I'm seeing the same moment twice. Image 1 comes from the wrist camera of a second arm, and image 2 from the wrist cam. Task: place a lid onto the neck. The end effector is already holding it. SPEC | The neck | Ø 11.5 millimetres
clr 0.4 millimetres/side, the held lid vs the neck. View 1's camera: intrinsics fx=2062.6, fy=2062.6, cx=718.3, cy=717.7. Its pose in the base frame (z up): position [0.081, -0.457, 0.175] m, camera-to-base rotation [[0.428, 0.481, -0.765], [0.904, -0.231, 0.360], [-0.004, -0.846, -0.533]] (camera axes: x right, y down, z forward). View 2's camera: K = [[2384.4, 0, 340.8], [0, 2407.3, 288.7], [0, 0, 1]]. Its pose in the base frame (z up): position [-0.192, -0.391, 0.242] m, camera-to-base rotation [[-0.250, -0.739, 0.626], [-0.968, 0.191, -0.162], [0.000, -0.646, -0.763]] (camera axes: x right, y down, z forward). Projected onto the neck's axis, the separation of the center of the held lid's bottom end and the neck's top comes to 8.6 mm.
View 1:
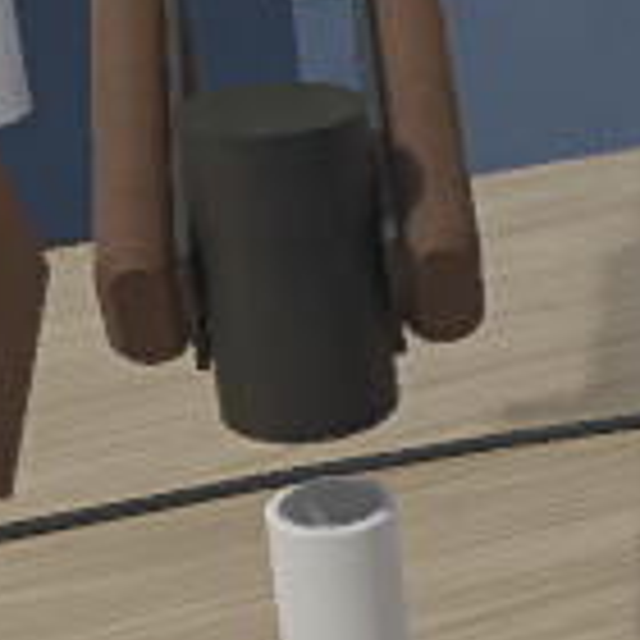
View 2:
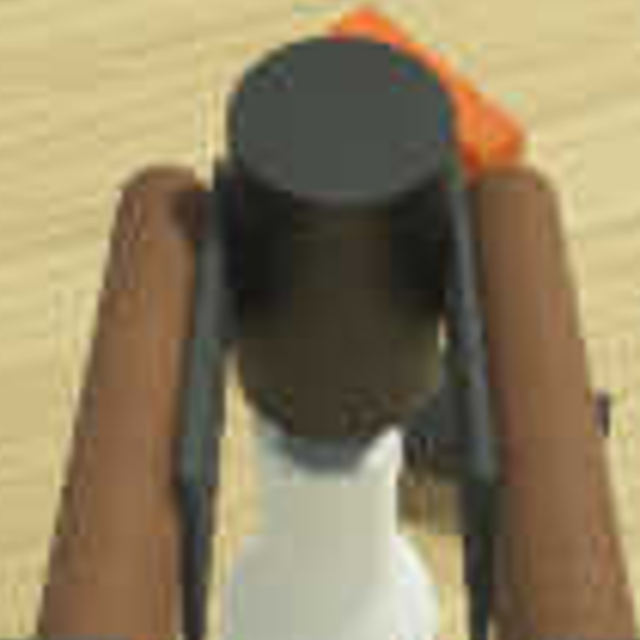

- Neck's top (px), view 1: (330, 503)
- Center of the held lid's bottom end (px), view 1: (311, 408)
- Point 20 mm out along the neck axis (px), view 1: (306, 288)
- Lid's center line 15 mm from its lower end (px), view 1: (287, 241)
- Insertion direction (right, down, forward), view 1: [0.00, 0.85, 0.53]
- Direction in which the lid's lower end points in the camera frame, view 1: [0.02, 0.84, 0.54]
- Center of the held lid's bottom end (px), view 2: (335, 363)
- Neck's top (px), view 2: (325, 419)
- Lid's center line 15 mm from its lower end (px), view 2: (338, 228)
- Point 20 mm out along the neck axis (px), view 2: (324, 249)
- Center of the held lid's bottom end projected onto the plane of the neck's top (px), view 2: (335, 432)
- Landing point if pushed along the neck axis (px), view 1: (321, 498)

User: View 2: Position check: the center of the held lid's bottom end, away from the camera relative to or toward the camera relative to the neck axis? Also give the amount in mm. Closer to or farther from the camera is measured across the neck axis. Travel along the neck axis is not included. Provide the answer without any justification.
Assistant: 1.3 mm toward

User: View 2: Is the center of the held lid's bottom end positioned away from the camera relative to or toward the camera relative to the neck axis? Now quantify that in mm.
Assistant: 1.3 mm toward
